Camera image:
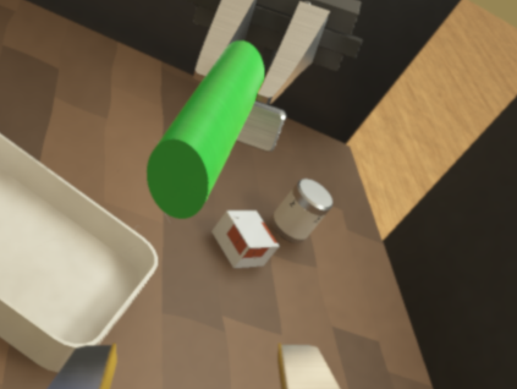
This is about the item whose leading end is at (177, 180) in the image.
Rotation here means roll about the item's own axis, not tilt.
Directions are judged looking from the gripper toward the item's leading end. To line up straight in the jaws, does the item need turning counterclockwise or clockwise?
counterclockwise
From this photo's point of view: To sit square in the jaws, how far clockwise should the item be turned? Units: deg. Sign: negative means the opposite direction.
16.9
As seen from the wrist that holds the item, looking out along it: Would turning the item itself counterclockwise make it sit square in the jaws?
yes
